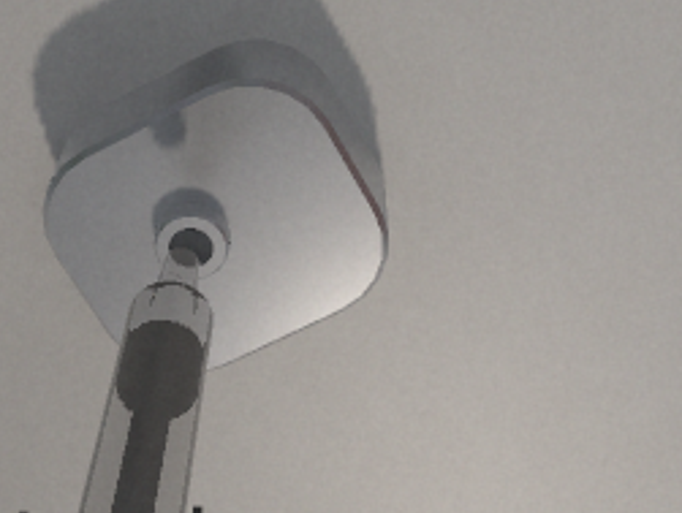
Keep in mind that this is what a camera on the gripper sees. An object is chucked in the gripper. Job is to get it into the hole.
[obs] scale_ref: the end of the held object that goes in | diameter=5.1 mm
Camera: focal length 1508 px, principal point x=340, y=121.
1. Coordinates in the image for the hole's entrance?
x=191, y=248

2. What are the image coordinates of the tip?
x=181, y=263

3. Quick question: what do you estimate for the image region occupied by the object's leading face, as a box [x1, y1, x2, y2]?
[164, 248, 199, 278]

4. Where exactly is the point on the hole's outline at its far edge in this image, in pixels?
x=187, y=267

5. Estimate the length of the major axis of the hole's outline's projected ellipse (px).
45

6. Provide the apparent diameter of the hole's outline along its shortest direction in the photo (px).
39

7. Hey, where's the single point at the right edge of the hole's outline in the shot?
x=213, y=252

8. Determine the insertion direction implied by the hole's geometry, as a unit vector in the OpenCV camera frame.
[0.00, -0.38, 0.92]

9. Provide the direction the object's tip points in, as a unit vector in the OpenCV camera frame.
[0.00, -0.38, 0.92]

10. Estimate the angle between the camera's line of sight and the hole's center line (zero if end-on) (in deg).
28

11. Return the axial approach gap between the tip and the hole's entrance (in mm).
9.6

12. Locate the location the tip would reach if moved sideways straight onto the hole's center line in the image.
x=184, y=285

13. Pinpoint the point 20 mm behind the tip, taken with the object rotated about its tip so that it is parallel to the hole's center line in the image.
x=163, y=353

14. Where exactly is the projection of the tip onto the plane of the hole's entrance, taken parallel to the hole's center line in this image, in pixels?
x=189, y=226

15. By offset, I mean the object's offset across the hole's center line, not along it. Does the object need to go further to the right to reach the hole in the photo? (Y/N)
Y

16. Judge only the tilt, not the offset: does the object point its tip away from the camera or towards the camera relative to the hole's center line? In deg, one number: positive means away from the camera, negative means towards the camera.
0

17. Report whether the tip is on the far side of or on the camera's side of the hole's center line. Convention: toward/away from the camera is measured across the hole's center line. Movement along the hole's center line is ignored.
Camera's side

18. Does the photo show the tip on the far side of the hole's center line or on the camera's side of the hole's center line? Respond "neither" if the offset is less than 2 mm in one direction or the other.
Camera's side

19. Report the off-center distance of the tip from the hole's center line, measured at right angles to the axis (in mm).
3.0
